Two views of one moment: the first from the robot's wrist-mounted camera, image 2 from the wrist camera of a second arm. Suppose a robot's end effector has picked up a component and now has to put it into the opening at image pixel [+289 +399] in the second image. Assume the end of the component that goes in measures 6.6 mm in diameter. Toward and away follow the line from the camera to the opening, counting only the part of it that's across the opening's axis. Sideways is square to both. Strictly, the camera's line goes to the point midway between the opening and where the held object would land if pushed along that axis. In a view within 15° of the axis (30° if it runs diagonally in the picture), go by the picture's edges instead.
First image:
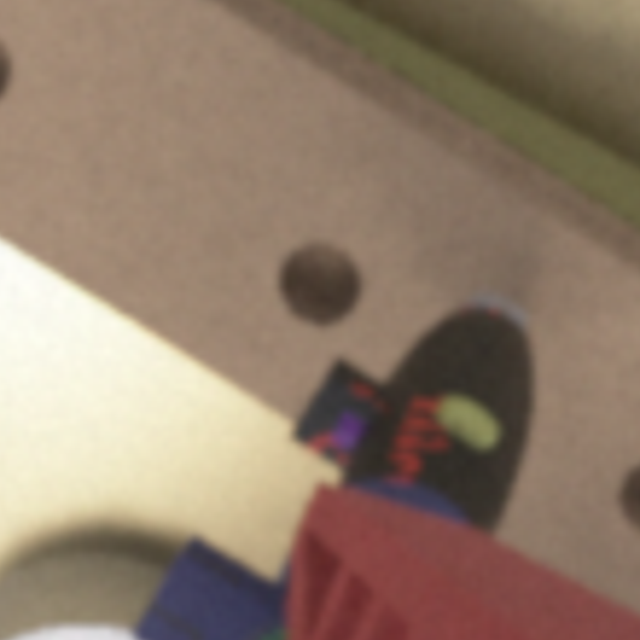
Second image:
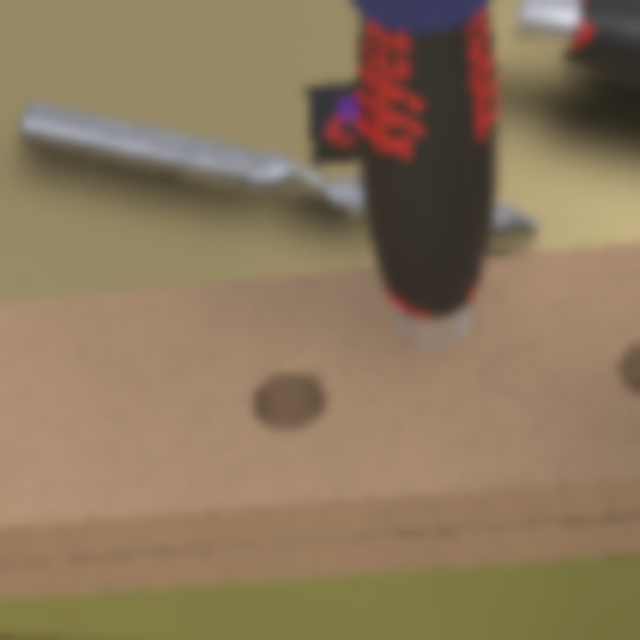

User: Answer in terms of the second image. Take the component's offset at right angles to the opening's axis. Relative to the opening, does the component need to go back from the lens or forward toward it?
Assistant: Forward toward the lens, 5.3 mm.

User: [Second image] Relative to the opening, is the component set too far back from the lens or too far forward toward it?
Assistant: Too far back from the lens, 5.3 mm.

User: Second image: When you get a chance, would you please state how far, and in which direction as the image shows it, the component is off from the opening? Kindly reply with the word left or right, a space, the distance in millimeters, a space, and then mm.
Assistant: right 14.1 mm

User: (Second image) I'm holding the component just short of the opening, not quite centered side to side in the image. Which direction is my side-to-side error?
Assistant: Rightward.

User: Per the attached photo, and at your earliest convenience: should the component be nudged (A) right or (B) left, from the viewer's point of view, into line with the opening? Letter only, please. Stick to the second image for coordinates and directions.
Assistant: B

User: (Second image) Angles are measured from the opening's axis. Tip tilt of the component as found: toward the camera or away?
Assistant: As found, the tip is tilted 3° away from the camera.

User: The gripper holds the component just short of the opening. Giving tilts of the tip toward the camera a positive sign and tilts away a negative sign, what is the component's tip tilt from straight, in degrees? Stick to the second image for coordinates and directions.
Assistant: -3°
